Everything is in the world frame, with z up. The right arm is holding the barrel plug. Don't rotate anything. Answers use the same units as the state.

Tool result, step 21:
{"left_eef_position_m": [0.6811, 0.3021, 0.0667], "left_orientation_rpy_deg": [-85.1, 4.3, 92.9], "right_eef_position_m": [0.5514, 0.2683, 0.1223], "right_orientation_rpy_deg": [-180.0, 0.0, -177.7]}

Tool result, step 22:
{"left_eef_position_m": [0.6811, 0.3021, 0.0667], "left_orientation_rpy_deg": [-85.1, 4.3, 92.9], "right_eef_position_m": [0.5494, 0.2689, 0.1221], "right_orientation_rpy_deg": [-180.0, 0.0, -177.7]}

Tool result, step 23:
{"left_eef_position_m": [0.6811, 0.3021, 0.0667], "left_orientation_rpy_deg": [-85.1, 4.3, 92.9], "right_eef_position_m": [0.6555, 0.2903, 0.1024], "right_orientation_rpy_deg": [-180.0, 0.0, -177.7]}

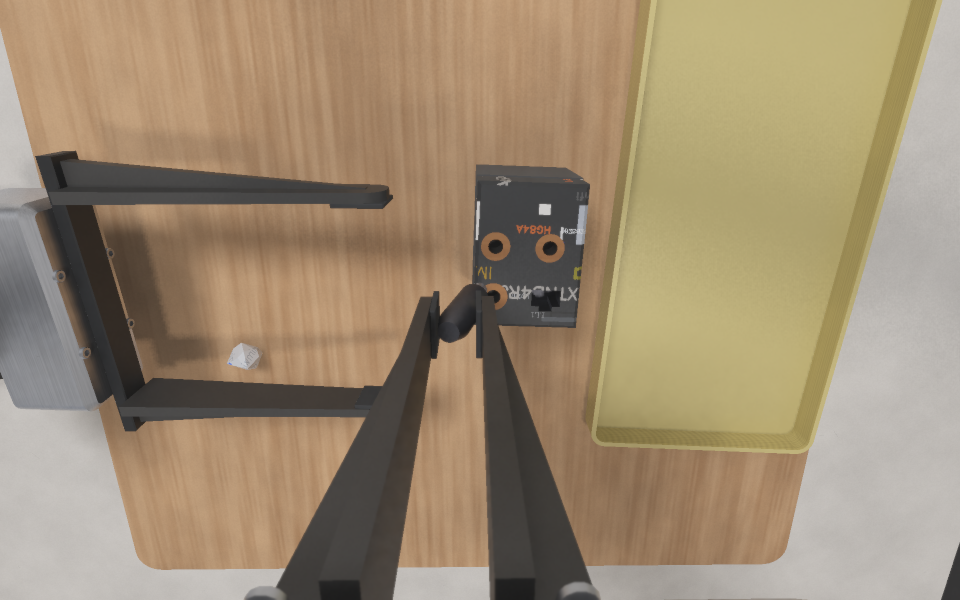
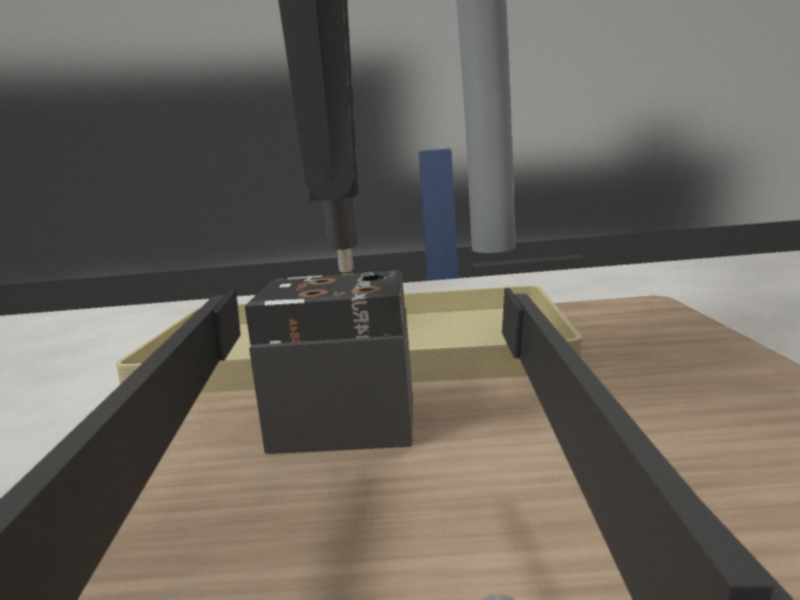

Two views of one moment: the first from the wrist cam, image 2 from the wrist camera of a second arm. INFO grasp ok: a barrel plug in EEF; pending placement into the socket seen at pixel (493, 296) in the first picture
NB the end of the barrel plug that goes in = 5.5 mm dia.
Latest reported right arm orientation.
[-180.0, 0.0, -177.7]
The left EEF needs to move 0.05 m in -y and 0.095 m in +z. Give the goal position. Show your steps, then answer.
Now at [0.6811, 0.3021, 0.0667]
Move by [0.0000, -0.0500, 0.0950]
x: 0.6811 + 0.0000 = 0.6811
y: 0.3021 - 0.0500 = 0.2521
z: 0.0667 + 0.0950 = 0.1617
Final answer: [0.6811, 0.2521, 0.1617]
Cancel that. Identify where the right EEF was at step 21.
[0.5514, 0.2683, 0.1223]
